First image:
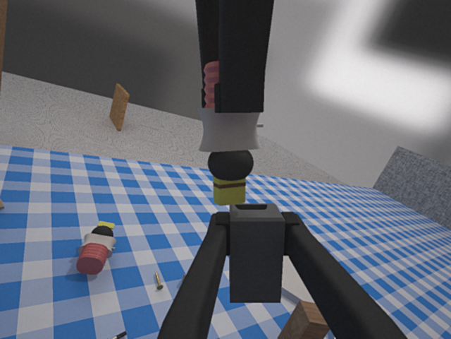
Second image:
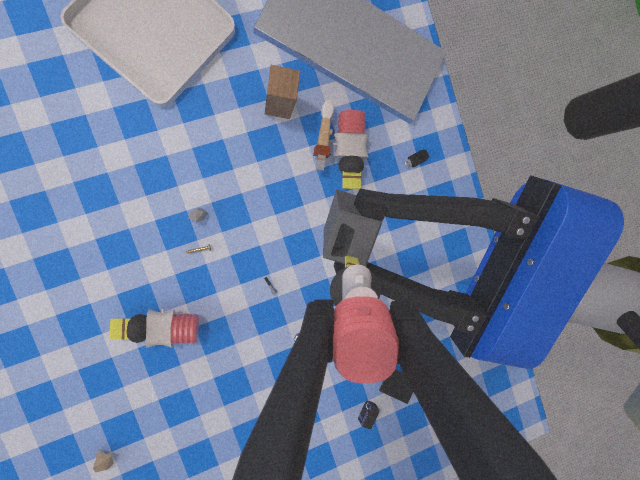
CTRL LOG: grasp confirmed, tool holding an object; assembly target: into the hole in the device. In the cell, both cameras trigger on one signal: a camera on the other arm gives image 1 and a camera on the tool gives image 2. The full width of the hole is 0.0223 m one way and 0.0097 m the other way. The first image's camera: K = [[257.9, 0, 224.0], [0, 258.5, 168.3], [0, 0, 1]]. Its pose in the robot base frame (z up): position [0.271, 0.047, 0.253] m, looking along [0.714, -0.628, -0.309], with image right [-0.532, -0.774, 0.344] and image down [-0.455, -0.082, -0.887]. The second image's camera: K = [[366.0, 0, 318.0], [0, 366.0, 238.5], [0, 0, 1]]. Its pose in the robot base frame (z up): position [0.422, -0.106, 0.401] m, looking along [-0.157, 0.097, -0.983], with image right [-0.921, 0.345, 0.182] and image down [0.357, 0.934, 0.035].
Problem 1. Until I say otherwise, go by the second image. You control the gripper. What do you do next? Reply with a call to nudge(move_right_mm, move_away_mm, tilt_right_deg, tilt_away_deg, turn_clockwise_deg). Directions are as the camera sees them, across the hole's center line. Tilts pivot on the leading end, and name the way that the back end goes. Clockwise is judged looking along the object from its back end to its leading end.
nudge(-2.4, -17.0, 0, -1, 18)
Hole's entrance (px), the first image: x=251, y=206
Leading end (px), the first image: x=230, y=202
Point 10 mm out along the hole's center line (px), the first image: x=251, y=192
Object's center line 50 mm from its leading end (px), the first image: x=230, y=121
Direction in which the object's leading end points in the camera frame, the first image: [0.01, 0.97, 0.23]
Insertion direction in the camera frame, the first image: [0.00, 0.97, 0.22]
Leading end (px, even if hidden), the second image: x=351, y=270
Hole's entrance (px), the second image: x=343, y=241
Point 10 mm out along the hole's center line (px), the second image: x=344, y=247
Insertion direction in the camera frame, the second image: [0.02, -0.34, 0.94]
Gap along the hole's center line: 7 mm
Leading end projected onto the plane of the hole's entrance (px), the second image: x=350, y=266
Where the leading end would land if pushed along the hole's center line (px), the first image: x=230, y=212
